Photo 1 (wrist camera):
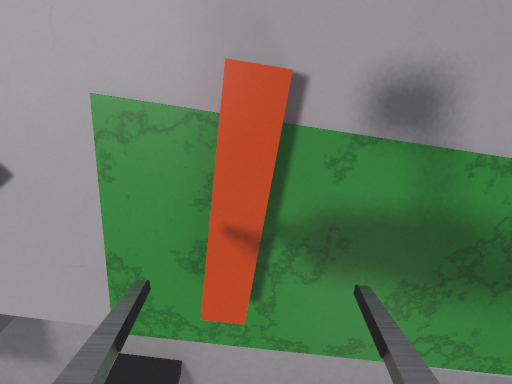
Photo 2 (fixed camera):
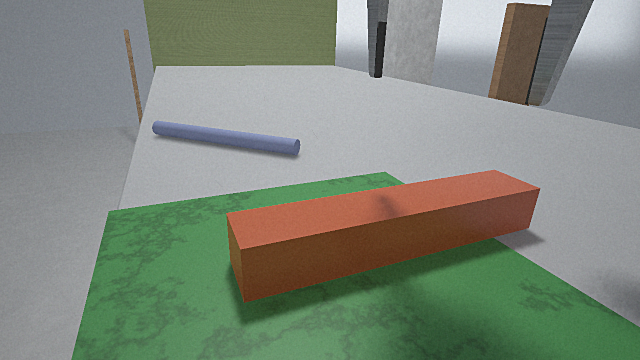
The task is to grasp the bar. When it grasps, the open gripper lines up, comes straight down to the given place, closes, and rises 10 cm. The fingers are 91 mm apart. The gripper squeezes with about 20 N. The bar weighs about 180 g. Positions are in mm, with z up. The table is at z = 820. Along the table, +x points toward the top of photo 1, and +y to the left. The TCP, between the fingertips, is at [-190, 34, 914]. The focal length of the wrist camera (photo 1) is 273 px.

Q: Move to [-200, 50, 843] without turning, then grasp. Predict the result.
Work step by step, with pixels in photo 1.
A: Open fingertips: [166, 222] and [297, 225]
Their height above the table: 23 mm
Way in: clear.
The fingers overlap it by 6 mm from their tips.
Width at the pads: 35 mm
Once gripped, the pads press on it about 5° from head-on.
Weight: about 180 g
Center of mass: [238, 210], 6 mm horizontally from the middle of where it's gripped
The pads can hold that.
Answer: It's held firmly, and lifts cleanly.

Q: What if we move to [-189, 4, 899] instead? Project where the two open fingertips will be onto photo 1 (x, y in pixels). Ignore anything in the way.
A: [222, 260] and [406, 264]

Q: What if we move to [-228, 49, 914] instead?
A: [133, 342] and [313, 346]

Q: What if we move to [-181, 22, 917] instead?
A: [172, 272] and [387, 277]

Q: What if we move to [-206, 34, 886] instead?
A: [172, 270] and [334, 274]

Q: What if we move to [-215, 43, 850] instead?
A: [176, 245] and [307, 248]

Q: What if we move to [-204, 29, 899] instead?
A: [175, 284] and [351, 288]

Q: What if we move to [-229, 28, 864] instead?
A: [195, 274] and [330, 277]

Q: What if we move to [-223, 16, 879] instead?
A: [209, 284] and [357, 287]
